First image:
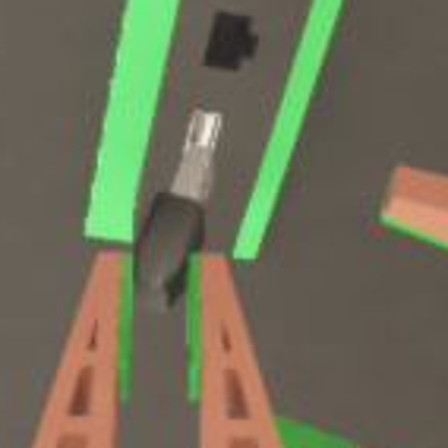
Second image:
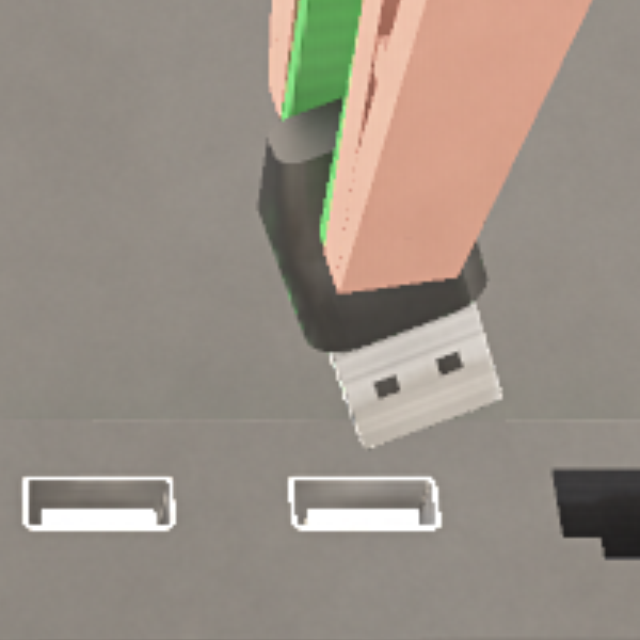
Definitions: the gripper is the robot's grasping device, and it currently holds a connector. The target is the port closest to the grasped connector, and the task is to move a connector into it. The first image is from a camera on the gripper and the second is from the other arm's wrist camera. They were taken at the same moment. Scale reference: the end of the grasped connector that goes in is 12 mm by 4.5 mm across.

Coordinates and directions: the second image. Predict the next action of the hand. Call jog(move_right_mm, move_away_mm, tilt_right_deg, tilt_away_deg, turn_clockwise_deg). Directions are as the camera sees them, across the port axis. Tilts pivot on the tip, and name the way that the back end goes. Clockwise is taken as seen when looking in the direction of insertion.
jog(-3.0, -2.1, 25, -8, 10)
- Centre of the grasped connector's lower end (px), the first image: [201, 163]
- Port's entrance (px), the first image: [201, 140]
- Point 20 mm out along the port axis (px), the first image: [204, 203]
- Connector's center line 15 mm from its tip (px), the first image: [176, 229]
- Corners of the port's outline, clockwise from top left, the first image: [196, 113], [219, 117], [206, 165], [183, 162]
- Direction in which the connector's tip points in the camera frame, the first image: [0.32, -0.80, 0.50]
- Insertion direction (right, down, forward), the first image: [0.01, -0.63, 0.77]
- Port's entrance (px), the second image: [364, 502]
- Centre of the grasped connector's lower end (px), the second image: [427, 410]
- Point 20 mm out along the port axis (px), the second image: [400, 366]
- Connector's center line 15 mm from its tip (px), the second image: [382, 270]
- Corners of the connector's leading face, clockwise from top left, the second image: [351, 419], [488, 368], [504, 400], [365, 452]
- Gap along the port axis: 12 mm
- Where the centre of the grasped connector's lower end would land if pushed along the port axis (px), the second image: [403, 492]
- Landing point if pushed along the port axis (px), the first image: [199, 125]
